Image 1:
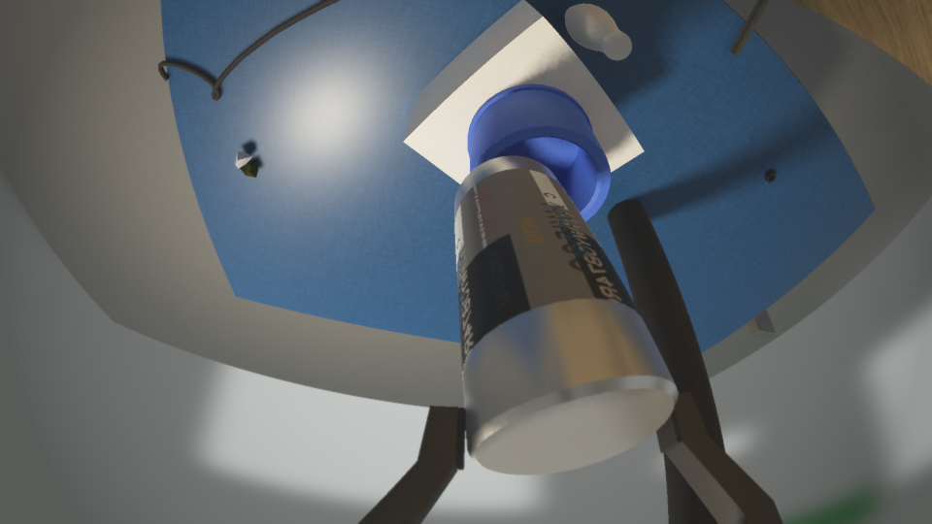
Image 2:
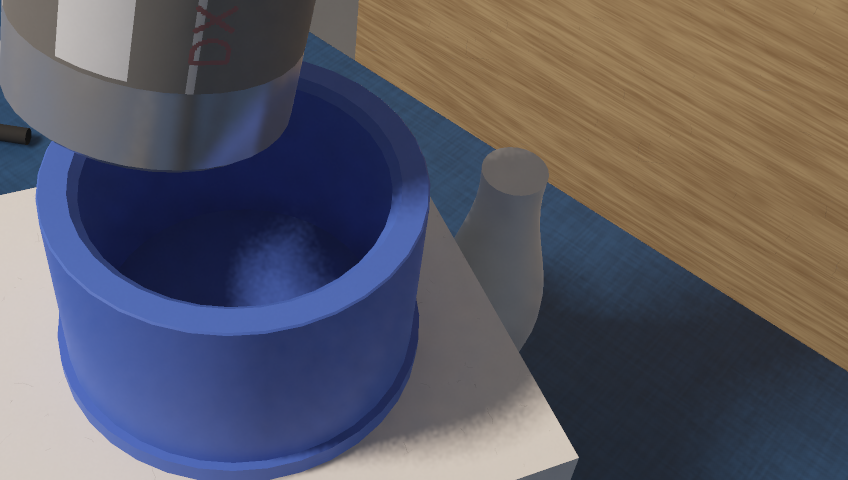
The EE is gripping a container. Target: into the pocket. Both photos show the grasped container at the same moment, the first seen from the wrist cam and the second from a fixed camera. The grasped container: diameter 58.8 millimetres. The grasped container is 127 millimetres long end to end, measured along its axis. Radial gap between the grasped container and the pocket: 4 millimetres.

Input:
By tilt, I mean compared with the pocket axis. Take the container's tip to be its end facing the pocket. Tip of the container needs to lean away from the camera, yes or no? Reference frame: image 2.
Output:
Yes
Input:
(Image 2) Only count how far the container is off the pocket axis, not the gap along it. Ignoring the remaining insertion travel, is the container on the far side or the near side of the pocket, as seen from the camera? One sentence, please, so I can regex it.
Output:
It is on the far side.
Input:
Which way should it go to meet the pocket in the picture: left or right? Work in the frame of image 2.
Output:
Right
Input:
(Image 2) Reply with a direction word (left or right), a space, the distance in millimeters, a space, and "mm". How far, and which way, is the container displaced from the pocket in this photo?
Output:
left 16.9 mm
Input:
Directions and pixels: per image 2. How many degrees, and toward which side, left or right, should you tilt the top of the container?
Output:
11 degrees, left
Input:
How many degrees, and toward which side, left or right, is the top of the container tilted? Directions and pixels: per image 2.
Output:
11 degrees, right
